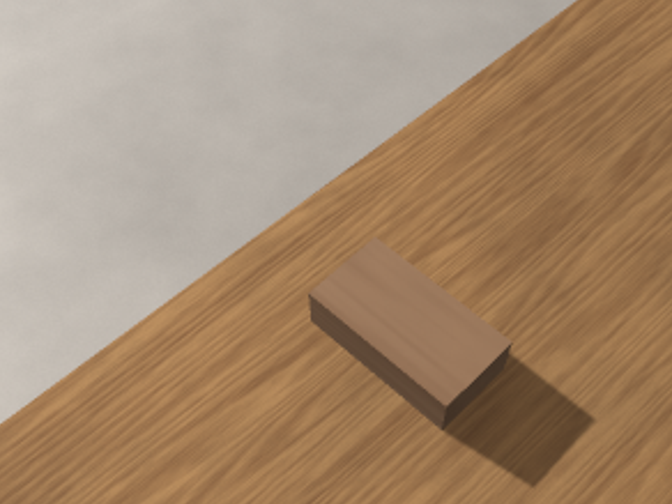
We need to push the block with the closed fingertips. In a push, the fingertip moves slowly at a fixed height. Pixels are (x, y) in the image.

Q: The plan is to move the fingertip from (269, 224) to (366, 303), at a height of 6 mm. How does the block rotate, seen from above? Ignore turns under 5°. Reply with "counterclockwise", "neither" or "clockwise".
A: neither

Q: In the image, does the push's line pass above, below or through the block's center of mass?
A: Through it
